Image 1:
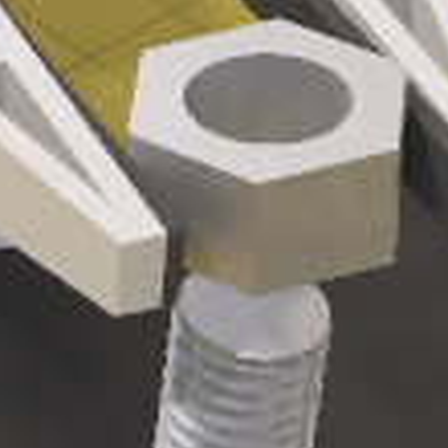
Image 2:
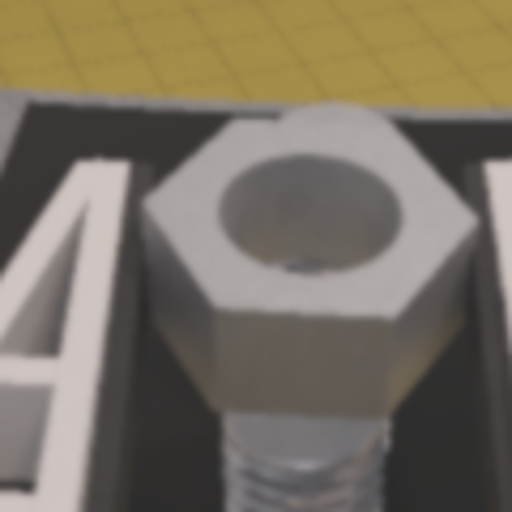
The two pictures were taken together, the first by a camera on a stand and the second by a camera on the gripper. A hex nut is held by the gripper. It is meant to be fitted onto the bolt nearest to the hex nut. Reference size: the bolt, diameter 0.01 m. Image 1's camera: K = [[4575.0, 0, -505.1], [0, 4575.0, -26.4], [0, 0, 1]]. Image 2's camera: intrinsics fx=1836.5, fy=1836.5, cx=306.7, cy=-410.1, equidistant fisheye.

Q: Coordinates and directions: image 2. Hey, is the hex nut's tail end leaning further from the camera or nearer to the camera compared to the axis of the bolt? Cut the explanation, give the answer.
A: nearer
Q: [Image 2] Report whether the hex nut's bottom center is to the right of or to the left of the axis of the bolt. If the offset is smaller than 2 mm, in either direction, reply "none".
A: none
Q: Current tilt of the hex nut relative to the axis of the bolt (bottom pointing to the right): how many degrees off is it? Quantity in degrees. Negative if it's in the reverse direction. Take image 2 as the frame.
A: -2
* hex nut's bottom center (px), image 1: (265, 214)
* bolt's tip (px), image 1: (253, 305)
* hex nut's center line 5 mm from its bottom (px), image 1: (267, 146)
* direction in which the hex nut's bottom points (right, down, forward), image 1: [0.07, 0.85, 0.52]
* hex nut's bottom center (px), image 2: (303, 319)
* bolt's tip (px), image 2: (303, 412)
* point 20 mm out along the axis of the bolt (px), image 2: (304, 138)
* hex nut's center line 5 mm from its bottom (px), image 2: (307, 258)
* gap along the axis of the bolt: 7.3 mm
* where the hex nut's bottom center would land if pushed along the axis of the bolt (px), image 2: (303, 413)
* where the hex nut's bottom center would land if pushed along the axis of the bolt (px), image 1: (252, 305)
